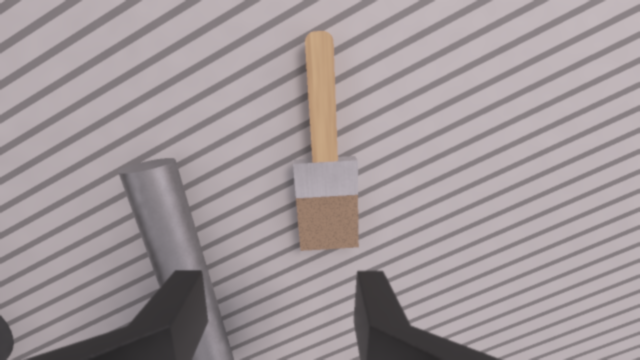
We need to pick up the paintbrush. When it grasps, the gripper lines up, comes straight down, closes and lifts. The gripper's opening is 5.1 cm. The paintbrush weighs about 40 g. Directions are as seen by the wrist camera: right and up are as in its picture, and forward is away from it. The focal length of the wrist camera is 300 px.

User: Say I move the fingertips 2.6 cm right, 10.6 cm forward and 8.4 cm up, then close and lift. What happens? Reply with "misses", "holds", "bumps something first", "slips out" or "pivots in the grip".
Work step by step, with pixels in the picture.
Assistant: Open fingertips: (302, 116) and (375, 118)
Their height above the table: 0.6 cm
Way in: clear.
The fingers overlap it by 0.6 cm from their tips.
Width at the pads: 1.8 cm
Once gripped, the pads press on it head-on.
Weight: about 40 g
Center of mass: (325, 168), 3.8 cm horizontally from the middle of where it's gripped
The pads can hold that.
Answer: holds
